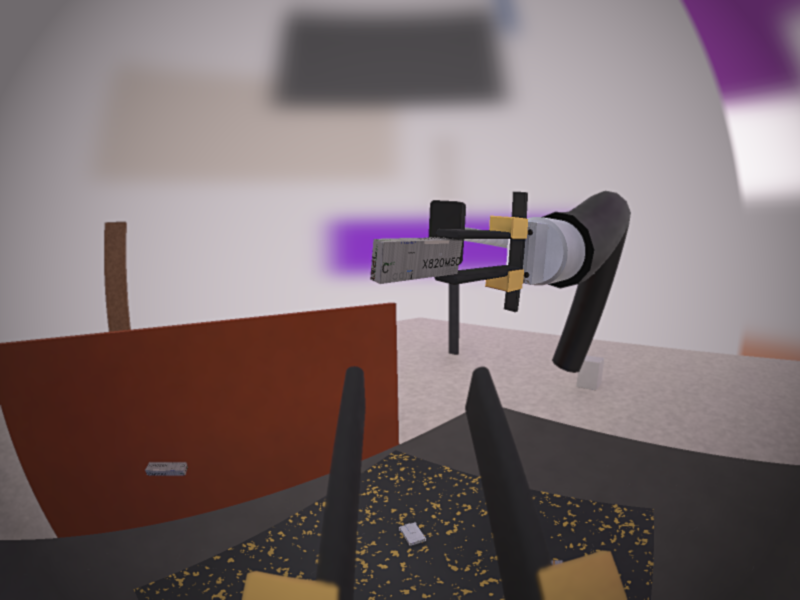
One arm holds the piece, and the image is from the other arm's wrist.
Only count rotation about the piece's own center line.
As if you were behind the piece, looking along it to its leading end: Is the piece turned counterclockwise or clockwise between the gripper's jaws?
counterclockwise

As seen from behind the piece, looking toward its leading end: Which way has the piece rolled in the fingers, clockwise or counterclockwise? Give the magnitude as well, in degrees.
7 degrees counterclockwise

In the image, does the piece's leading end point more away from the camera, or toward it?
toward

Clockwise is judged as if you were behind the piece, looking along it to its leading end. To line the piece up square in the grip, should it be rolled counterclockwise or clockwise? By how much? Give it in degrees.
7 degrees clockwise
